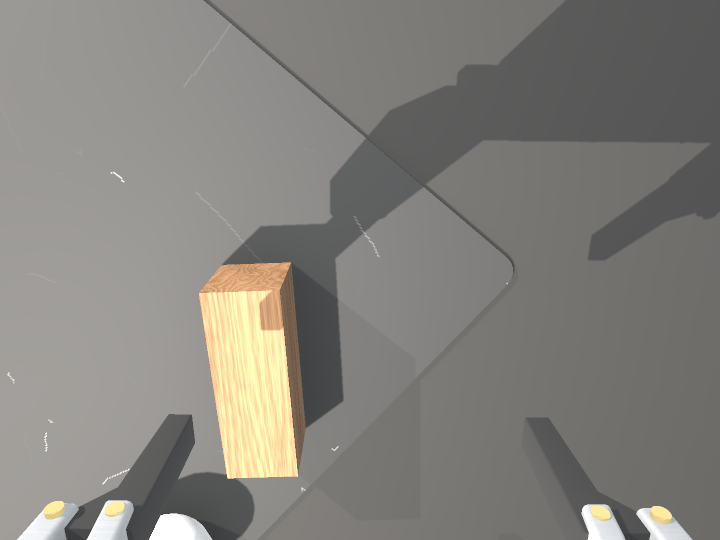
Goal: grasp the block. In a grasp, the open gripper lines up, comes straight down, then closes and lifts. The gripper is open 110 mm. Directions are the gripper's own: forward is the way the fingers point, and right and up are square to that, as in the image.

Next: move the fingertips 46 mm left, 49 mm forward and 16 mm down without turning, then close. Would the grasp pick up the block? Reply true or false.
true

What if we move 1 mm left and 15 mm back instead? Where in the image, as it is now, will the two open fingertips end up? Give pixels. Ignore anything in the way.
(174, 458) and (532, 461)

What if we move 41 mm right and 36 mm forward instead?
(324, 373) and (597, 375)
